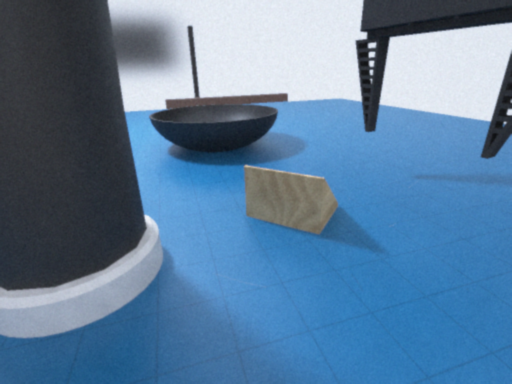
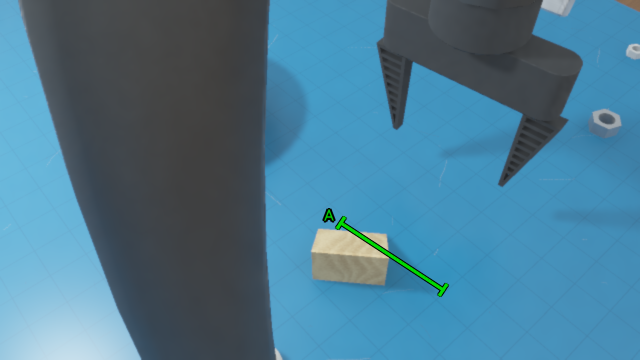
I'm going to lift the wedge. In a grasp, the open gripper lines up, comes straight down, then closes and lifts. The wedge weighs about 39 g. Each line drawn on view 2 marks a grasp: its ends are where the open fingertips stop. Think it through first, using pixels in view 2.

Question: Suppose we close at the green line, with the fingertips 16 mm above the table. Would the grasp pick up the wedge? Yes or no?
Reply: Open fingertips: (340, 222) and (443, 289)
Way in: clear.
The fingers overlap it by 14 mm from their tips.
They meet a corner or a slope.
That's too steep for friction to hold.
Answer: No
